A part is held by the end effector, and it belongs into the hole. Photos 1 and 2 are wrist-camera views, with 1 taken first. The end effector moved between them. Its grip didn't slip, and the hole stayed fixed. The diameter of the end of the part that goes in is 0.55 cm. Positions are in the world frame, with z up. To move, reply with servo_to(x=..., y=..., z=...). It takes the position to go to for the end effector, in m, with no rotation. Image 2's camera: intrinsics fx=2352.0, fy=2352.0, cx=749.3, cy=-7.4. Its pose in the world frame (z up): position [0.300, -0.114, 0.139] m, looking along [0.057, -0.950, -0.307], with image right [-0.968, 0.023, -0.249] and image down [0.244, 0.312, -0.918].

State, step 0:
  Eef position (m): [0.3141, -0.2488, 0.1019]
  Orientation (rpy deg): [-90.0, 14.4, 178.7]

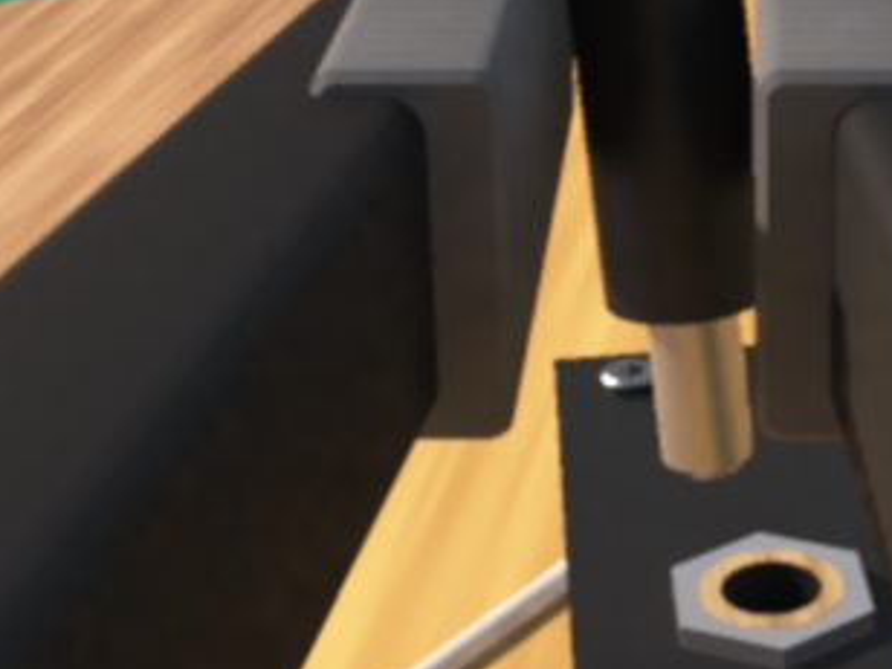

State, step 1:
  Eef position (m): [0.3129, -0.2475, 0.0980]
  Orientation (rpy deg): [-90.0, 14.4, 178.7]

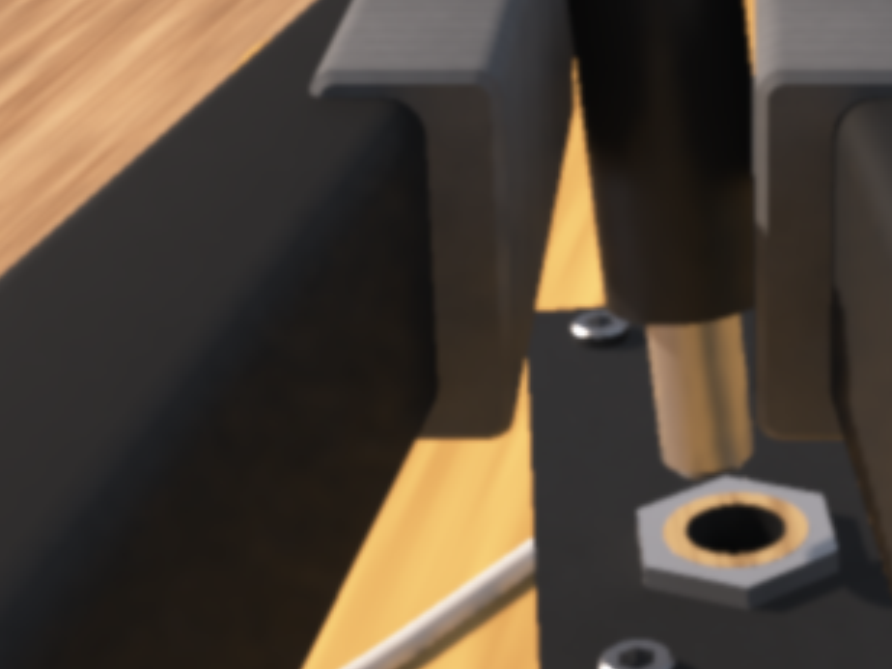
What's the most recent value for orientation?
[-90.0, 14.4, 178.7]
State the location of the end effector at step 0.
[0.3141, -0.2488, 0.1019]
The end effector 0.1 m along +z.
servo_to(x=0.3129, y=-0.2475, z=0.1980)
